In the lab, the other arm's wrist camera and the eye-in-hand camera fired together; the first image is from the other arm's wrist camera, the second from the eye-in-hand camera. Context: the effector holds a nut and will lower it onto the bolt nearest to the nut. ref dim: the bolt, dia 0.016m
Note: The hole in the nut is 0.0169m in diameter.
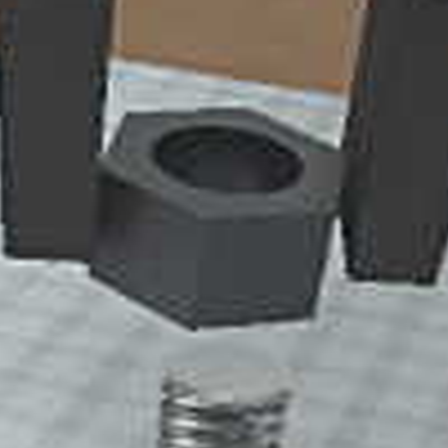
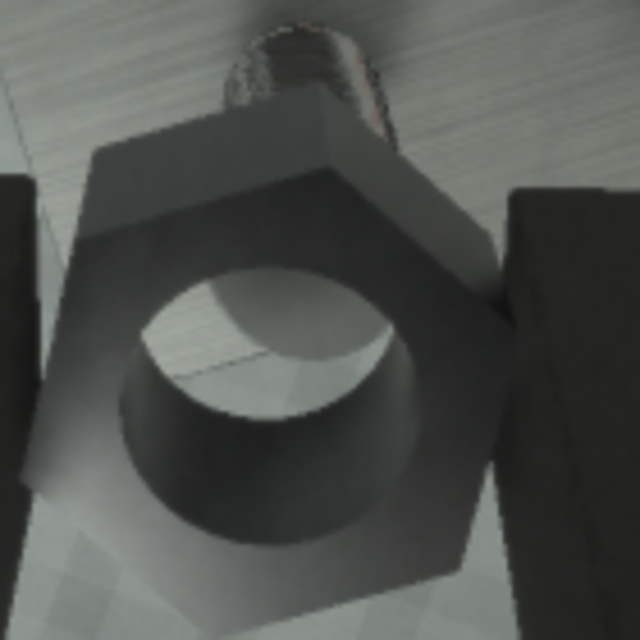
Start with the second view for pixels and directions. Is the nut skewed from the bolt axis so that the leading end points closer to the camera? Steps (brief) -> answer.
Leading end at [266, 296]
10 mm back along its center line: [268, 376]
If it were straight, that would be at [265, 354]
The difference has a component of 22.3 px farther from the camera
At about 16.96 px/mm, that's 22.3 / 16.96 = 1.3 mm
Its tail end leans asin(1.3 / 10) = 7° that way, so its leading end points closer to the camera
=> Yes
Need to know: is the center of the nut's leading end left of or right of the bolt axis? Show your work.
Leading end at [266, 296], bolt at [311, 256]
Gap along the axis ≈ 11.7 mm
Pushed straight on, it lands at [267, 239]
Its miss has a component of 43.7 px left
Scale that way ≈ 14.18 px/mm
Offset = 43.7 / 14.18 = 3.1 mm
=> Left
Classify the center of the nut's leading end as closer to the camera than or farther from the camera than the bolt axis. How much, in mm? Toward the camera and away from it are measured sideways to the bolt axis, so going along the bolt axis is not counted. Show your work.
The second view: leading end at [266, 296], bolt at [311, 256]
The first view: leading end at [210, 269], bolt at [227, 369]
Let g be the gap along the axis, d the offset away from the second view's camera, and s the offset to the right in the second view
s ≈ -3.1 mm
In the second view it looks 2.3 mm out along the axis: 0.31 g + 0.95 d + 0.04 s = 2.3
In the first view it looks 11.0 mm out along the axis: 0.91 g - 0.4 d + 0.06 s = 11.0
Solving: g = 11.7 mm, d = -1.3 mm
=> Closer, 1.3 mm
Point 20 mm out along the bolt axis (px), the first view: [246, 204]
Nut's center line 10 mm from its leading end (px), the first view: [222, 189]
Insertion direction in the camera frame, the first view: [-0.08, 0.87, 0.49]
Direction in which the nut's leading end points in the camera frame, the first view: [-0.10, 0.79, 0.60]
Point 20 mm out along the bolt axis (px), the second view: [317, 363]
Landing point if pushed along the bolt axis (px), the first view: [200, 364]
